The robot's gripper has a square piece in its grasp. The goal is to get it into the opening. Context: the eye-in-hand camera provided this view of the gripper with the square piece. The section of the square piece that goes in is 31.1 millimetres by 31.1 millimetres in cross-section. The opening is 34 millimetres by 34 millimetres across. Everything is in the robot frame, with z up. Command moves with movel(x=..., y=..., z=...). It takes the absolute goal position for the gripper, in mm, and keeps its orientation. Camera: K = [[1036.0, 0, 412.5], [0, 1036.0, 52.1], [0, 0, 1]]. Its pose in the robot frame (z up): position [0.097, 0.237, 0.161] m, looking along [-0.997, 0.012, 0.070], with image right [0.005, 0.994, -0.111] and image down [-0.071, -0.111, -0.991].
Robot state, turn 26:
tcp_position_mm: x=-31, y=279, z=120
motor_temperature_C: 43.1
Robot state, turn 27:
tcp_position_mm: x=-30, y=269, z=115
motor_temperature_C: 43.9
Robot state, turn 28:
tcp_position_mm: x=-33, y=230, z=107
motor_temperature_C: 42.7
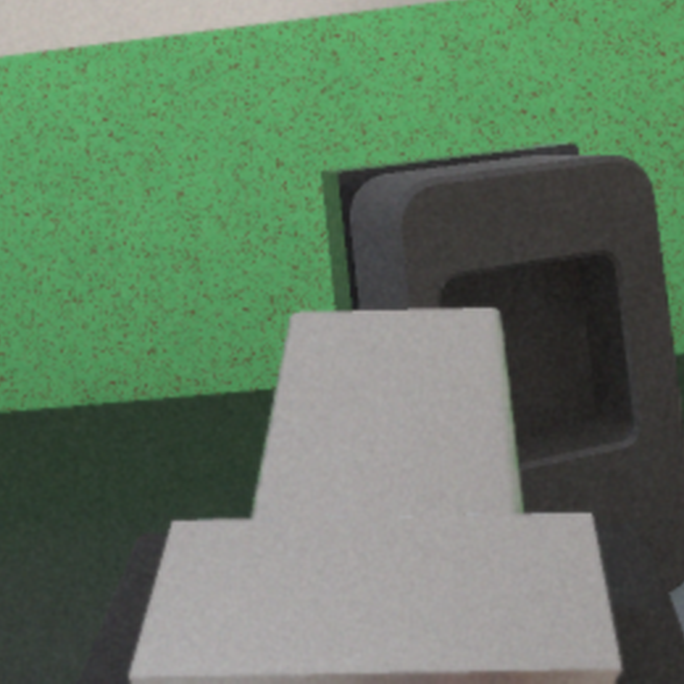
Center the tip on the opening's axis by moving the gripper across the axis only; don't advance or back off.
movel(x=-42, y=261, z=103)

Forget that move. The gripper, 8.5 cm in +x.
movel(x=52, y=230, z=107)

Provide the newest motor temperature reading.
42.7 C
